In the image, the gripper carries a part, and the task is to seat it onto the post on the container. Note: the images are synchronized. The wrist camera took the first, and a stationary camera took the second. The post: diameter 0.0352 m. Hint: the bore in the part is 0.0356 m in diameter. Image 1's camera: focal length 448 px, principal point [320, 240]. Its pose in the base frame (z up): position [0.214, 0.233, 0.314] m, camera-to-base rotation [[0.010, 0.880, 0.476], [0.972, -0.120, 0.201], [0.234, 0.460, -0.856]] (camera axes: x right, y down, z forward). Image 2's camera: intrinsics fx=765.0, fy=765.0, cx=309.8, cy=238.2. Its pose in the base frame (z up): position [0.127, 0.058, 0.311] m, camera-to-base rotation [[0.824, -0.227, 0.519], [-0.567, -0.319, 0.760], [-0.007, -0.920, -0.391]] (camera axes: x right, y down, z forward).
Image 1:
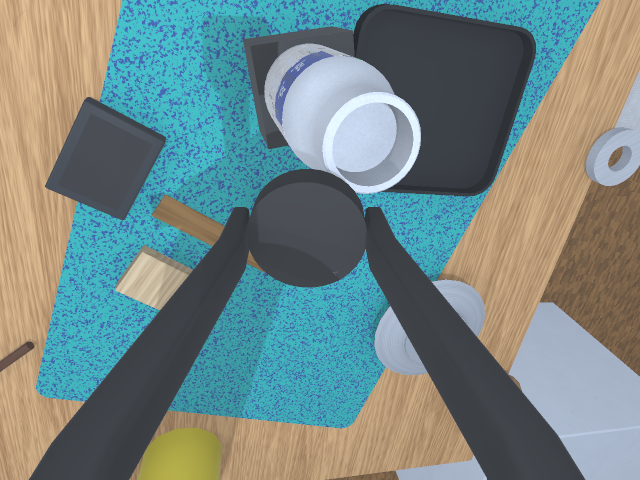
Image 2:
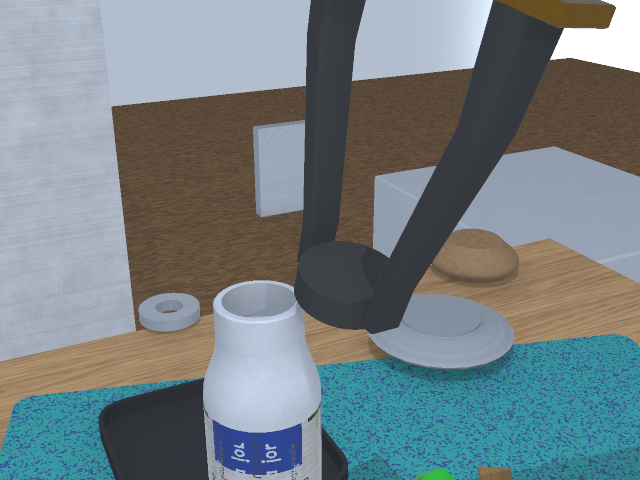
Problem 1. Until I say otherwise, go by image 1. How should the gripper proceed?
Swing the part's rear end 14.4 deg right, pivoting on its leading end. Move the part 23.9 mm right and 23.4 mm up in the image. Then push it straight on.
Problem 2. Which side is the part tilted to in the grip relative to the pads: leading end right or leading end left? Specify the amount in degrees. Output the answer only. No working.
Right, 2.3 deg
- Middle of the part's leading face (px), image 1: [308, 221]
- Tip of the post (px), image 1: [373, 146]
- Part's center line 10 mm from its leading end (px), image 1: [307, 235]
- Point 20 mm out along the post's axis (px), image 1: [395, 164]
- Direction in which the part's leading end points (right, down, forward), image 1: [0.01, -0.49, 0.87]
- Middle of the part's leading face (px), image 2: [344, 295]
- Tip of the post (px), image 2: [258, 299]
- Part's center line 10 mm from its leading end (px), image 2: [349, 274]
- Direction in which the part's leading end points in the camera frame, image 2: [-0.15, 0.82, 0.56]
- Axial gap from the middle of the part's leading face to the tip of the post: 4.9 mm
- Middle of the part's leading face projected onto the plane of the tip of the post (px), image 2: [344, 307]
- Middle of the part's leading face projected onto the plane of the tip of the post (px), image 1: [305, 215]
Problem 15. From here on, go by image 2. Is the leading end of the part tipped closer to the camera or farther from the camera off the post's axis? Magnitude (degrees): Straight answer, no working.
Farther, 11.4 deg
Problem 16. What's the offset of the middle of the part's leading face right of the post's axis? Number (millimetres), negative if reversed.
32.6
